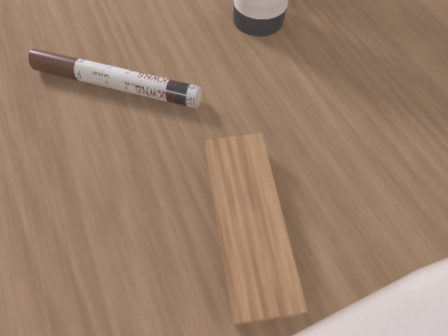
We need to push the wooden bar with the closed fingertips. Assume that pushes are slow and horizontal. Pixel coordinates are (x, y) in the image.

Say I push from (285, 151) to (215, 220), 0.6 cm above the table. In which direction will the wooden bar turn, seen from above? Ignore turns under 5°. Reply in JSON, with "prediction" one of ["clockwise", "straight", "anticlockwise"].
{"prediction": "anticlockwise"}
